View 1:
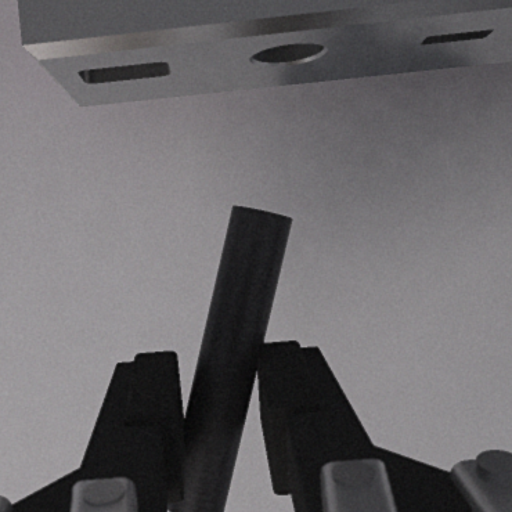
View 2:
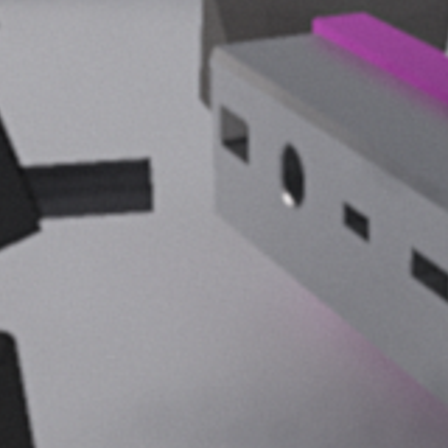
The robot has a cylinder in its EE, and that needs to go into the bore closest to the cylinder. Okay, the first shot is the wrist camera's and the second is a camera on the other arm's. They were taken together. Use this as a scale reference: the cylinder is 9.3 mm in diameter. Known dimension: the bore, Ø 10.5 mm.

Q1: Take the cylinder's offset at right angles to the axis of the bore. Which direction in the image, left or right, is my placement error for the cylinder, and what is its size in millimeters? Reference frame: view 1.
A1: Left, 5.6 mm

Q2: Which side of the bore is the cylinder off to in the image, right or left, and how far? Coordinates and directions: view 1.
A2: Left, 5.6 mm

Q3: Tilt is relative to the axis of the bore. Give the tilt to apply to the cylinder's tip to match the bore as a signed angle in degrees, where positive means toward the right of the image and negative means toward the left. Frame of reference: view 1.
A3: -18°

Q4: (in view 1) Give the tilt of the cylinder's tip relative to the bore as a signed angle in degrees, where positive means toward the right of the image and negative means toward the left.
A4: +18°
